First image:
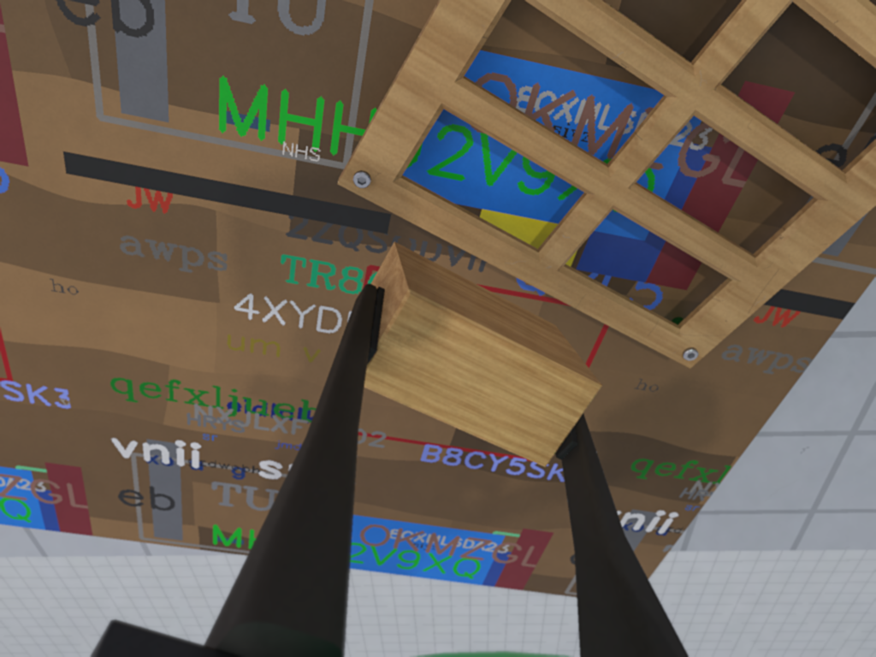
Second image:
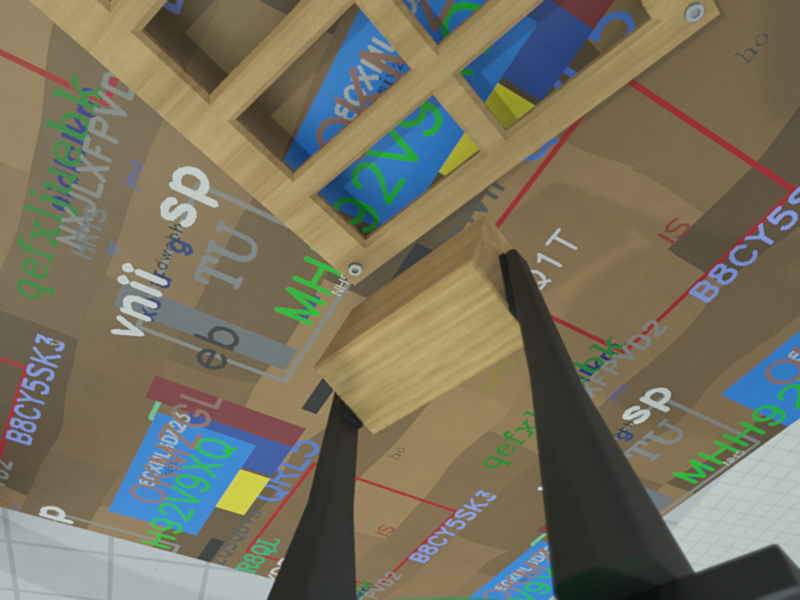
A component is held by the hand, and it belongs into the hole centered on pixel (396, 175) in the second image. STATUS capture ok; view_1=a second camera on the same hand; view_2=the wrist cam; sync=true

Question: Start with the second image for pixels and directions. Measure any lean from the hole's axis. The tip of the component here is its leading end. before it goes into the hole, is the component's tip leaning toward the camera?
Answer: no

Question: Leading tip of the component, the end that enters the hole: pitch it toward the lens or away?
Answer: Toward the lens

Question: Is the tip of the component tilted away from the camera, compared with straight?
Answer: Yes

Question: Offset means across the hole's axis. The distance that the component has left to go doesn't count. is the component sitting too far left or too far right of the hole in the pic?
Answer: too far right

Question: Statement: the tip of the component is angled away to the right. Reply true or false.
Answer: true

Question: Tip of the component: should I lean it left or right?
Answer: Left.

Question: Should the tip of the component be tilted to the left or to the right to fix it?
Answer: The tip should be tilted to the left.

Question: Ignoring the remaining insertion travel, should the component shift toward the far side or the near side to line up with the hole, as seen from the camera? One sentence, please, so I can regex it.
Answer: It should shift toward the near side.
